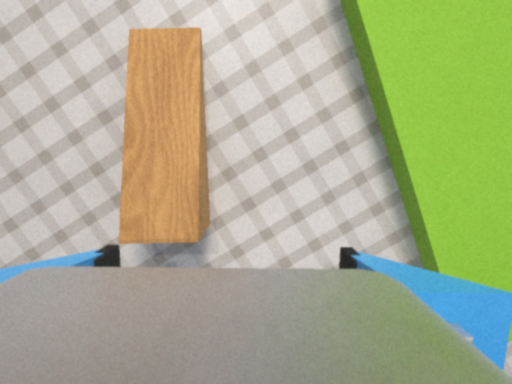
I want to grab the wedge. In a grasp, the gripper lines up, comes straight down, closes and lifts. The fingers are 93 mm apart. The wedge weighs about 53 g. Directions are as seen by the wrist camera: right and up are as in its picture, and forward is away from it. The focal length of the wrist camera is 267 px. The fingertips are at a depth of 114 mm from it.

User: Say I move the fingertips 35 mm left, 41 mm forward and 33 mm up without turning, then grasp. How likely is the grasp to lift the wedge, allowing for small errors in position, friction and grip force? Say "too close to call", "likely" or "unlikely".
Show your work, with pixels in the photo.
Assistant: Open fingertips: [95, 186] and [256, 187]
Their height above the table: 10 mm
Way in: clear.
The fingers overlap it by 20 mm from their tips.
Width at the pads: 40 mm
Once gripped, the pads press on it head-on.
Weight: about 53 g
Center of mass: [168, 159], 16 mm horizontally from the middle of where it's gripped
The pads can hold that.
Answer: likely

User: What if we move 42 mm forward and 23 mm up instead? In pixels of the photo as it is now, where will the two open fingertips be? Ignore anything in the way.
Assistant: [157, 204] and [316, 205]

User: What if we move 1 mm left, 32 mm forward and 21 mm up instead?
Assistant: [148, 207] and [318, 209]
